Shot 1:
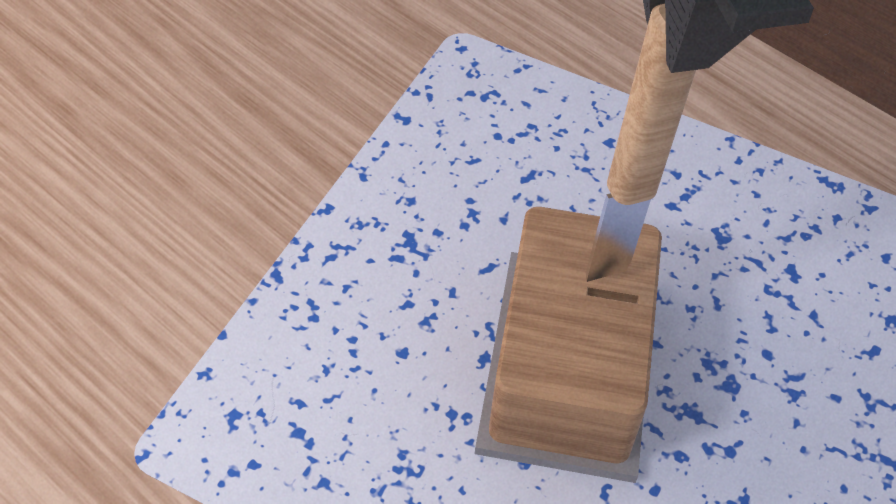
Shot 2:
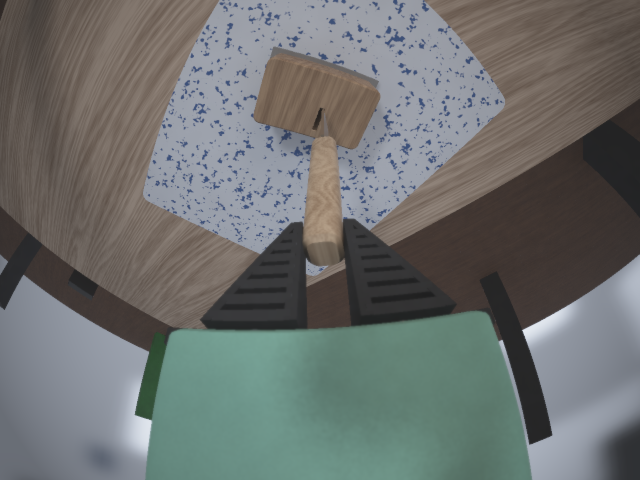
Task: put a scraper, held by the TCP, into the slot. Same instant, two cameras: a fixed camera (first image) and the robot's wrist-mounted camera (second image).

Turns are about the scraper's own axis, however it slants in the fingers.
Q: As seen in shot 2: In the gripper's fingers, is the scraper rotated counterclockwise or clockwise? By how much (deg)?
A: Counterclockwise, 8°

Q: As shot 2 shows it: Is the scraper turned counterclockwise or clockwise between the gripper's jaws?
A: Counterclockwise

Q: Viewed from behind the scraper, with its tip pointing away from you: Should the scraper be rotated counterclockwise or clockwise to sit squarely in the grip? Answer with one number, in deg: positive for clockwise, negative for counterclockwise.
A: 8
